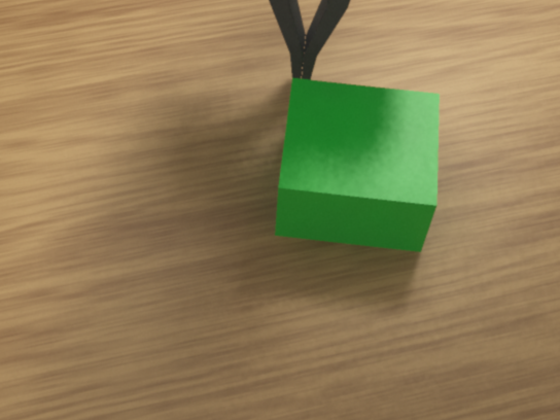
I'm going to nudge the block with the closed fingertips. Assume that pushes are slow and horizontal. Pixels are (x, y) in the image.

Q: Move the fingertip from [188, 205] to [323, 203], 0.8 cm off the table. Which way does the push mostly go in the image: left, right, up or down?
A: right

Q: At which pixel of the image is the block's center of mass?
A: [356, 165]

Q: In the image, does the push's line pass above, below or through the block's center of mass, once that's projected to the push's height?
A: Below it

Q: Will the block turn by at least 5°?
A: Yes
